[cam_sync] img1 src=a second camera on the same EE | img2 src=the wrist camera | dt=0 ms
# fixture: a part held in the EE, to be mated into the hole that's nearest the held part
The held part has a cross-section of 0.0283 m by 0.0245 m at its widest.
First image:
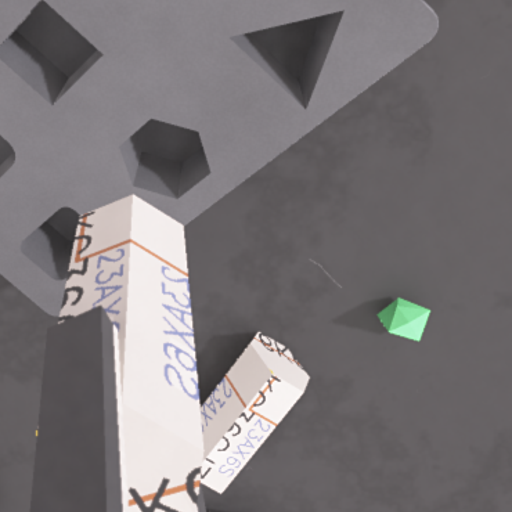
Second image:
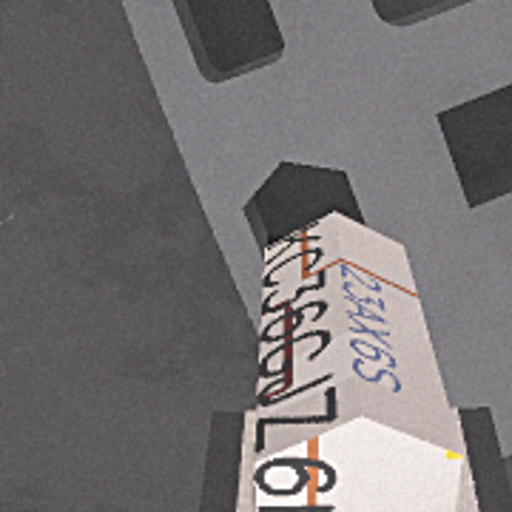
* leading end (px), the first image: (129,246)
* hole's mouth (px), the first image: (164,159)
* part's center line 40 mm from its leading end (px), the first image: (121,384)
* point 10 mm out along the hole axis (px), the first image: (161,177)
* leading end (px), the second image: (334,281)
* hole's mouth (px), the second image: (304,218)
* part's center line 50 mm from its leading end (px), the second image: (353,466)
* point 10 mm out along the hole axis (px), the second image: (305,231)
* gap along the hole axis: 45.9 mm
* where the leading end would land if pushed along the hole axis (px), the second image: (325,209)
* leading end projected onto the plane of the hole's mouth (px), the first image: (151,148)
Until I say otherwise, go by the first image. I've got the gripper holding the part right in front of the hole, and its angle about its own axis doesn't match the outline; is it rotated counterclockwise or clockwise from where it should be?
It's rotated 21° clockwise from where it should be.
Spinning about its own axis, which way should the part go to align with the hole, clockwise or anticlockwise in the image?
It should go anticlockwise.
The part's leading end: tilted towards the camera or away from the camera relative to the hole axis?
away
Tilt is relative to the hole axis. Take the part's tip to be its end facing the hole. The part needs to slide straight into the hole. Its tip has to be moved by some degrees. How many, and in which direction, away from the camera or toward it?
5 degrees, toward the camera.
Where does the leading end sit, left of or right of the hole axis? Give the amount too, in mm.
left, 4.6 mm
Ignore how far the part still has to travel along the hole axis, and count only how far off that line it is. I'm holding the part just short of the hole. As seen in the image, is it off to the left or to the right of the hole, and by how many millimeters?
To the left, 4.6 mm
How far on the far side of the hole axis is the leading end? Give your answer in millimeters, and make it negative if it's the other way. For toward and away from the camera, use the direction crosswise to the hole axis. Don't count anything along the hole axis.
-2.8
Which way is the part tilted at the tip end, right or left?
Left
